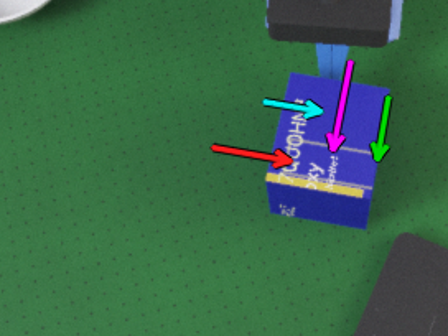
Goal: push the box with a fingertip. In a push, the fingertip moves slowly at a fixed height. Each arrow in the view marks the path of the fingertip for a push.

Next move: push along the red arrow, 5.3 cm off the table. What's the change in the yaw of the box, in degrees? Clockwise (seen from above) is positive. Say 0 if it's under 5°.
-7
